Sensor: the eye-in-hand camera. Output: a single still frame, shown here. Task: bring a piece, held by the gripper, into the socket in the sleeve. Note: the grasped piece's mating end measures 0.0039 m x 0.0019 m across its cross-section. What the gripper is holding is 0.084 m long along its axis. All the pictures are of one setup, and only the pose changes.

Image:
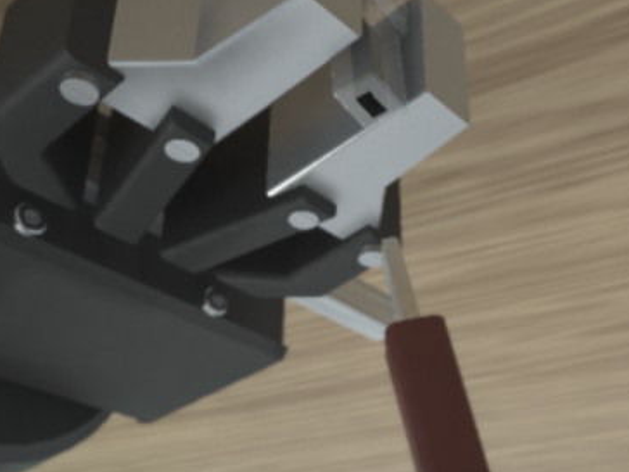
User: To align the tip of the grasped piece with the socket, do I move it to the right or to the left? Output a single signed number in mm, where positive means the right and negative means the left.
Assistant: -1
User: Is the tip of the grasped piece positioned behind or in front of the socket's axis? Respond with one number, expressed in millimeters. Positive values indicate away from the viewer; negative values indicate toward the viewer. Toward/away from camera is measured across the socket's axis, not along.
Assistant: 1
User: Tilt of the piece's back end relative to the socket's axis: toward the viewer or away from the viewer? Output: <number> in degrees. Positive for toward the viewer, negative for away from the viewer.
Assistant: 4.3
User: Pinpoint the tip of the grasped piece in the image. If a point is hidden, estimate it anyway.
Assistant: (388, 247)
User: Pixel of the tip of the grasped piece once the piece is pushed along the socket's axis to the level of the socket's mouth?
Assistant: (375, 110)

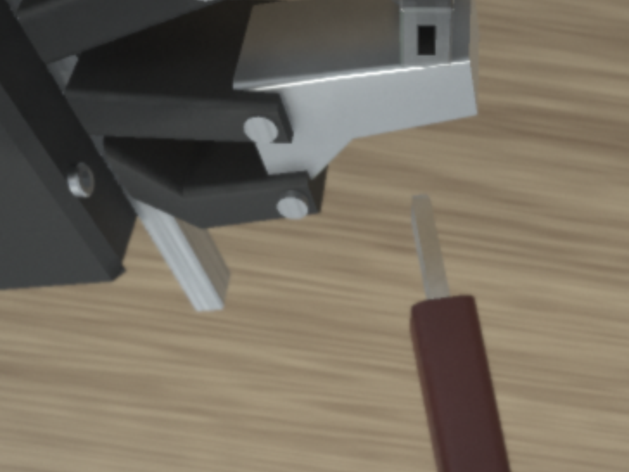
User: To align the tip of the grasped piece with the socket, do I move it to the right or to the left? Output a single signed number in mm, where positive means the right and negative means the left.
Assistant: 1
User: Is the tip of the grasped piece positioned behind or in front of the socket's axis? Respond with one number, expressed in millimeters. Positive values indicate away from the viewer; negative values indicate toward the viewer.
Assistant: 3
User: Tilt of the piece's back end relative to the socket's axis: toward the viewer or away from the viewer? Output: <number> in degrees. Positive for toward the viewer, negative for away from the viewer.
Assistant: -13.3
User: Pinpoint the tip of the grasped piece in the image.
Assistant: (419, 202)
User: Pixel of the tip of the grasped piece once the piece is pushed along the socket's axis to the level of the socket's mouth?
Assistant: (415, 62)

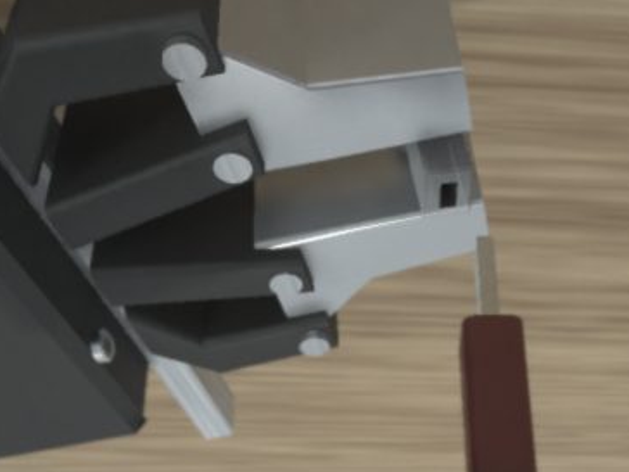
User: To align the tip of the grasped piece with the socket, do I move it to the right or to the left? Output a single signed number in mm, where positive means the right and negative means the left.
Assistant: -2
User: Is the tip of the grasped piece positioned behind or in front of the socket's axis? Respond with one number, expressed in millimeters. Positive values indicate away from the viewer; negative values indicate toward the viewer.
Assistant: -2
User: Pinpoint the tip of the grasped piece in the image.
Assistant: (483, 244)
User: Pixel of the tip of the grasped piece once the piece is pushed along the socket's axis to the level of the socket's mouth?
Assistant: (463, 178)

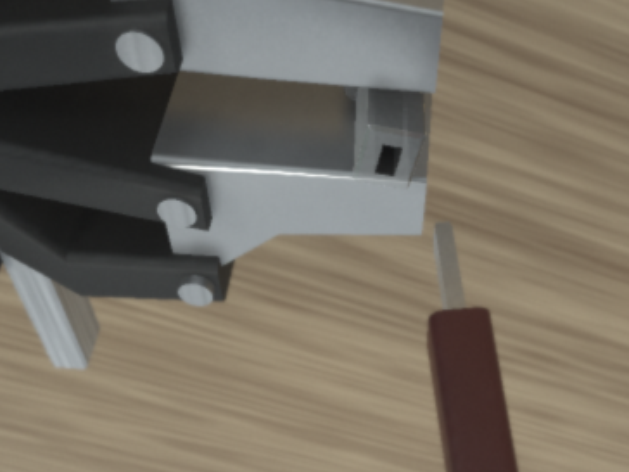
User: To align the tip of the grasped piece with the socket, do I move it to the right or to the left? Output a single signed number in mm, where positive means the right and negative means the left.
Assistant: -6
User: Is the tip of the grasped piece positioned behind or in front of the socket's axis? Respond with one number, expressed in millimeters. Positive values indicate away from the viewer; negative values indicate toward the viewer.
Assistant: 9
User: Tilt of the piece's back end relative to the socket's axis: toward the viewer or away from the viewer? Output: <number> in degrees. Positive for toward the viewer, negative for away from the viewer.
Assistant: -4.3
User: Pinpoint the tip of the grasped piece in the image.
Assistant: (441, 230)
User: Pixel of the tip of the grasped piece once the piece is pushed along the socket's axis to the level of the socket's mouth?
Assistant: (440, 216)

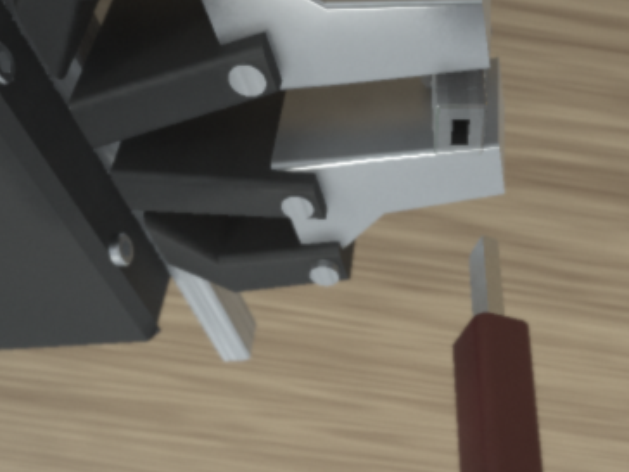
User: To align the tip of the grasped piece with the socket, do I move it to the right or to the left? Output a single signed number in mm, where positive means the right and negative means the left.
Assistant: -2
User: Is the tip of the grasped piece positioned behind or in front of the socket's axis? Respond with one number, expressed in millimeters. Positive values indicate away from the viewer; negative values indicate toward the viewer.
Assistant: 2
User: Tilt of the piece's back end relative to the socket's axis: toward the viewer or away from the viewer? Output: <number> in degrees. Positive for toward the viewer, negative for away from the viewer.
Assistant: 0.0
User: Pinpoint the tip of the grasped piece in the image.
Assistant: (482, 244)
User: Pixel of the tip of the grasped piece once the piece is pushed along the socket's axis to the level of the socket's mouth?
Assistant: (475, 144)

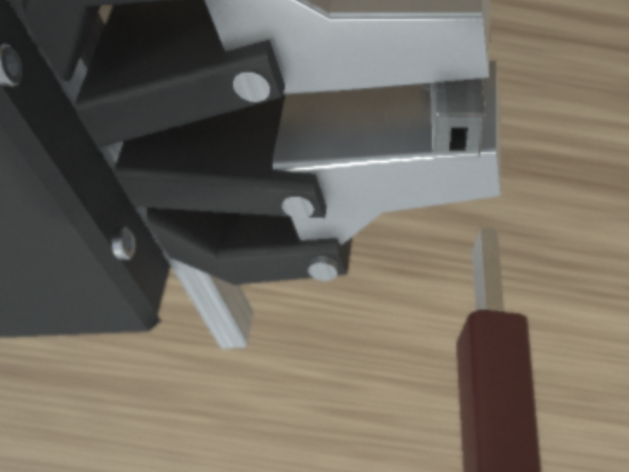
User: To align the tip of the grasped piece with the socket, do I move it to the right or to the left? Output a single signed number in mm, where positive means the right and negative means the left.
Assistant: -2
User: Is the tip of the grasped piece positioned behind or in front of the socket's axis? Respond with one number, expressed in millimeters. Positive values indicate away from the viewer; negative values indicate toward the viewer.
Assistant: -2
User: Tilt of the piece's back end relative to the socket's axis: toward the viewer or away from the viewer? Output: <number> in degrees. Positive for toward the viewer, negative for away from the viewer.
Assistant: 0.0
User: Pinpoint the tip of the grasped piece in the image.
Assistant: (484, 236)
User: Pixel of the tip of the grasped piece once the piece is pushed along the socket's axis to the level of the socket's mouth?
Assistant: (476, 124)

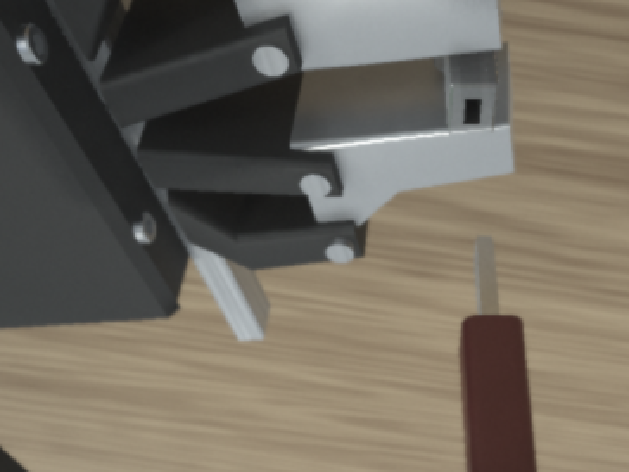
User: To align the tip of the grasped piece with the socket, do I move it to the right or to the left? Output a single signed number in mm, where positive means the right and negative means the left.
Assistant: 0
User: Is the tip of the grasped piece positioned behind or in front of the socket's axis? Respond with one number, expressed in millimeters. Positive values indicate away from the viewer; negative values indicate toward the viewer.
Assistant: 0
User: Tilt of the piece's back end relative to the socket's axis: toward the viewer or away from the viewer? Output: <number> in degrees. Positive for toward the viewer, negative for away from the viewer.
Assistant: 0.0
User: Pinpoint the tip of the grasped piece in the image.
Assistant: (483, 244)
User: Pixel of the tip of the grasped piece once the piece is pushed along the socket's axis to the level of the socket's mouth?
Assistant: (472, 111)

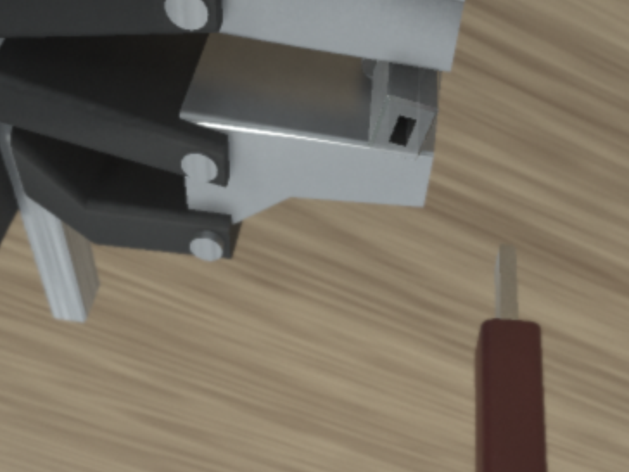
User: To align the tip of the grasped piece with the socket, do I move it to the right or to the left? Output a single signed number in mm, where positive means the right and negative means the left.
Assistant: -12
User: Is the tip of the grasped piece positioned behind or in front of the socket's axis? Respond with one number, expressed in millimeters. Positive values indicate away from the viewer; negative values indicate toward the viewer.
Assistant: 10
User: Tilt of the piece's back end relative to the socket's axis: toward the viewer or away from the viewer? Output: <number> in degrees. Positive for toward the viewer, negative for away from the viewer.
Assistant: 1.3
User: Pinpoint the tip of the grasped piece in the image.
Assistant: (504, 253)
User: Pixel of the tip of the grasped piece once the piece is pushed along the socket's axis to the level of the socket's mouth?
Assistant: (500, 189)
